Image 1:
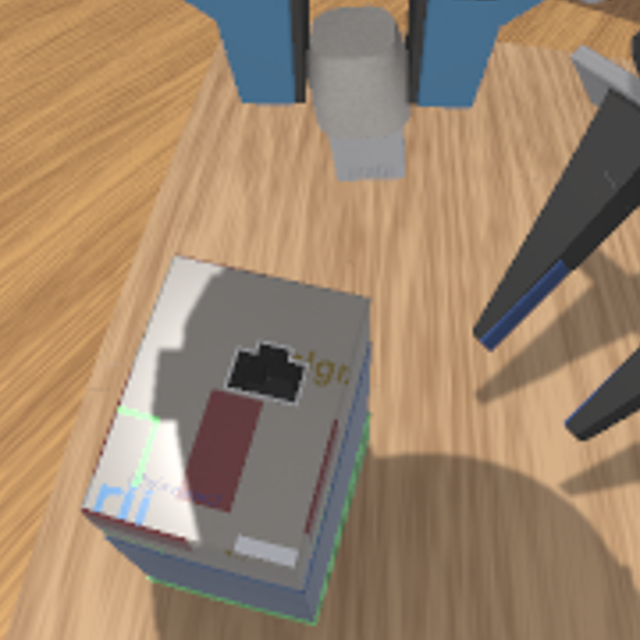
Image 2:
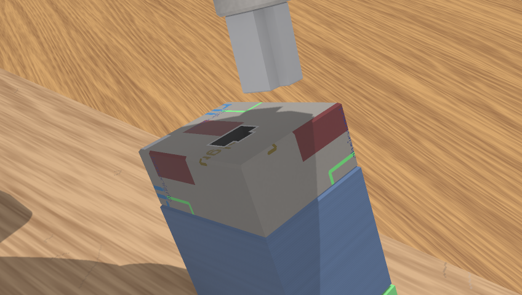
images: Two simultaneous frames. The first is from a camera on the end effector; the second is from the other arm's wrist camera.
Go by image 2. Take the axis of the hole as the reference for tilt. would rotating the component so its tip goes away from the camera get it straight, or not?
yes

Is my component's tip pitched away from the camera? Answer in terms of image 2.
No.

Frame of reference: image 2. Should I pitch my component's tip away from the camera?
Yes.

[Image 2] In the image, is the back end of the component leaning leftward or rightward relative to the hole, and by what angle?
Rightward, 5°

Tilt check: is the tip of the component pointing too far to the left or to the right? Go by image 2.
left

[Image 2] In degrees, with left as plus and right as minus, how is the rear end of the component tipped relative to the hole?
-5°

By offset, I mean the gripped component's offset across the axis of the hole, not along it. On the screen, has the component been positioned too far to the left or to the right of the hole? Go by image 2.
It has been positioned too far to the right.

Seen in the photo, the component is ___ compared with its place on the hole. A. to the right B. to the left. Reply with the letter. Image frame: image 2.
A

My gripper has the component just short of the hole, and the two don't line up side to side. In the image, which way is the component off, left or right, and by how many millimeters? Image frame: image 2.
Right, 12.6 mm

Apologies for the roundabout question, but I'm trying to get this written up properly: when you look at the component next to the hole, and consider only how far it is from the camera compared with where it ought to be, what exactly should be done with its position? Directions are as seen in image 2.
Move it farther from the camera

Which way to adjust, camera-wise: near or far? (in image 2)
Far.
